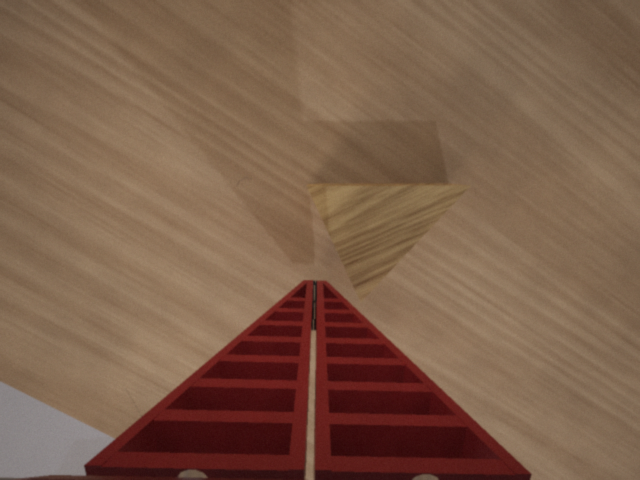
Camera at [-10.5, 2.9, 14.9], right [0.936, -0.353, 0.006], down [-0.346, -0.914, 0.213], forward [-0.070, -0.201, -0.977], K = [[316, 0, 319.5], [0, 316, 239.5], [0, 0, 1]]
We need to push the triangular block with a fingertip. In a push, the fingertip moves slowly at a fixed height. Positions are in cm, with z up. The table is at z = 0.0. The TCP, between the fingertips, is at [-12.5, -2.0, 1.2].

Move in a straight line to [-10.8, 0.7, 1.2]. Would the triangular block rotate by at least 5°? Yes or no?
Yes

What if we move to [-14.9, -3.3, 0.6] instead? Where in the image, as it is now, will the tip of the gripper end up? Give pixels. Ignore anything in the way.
[280, 324]
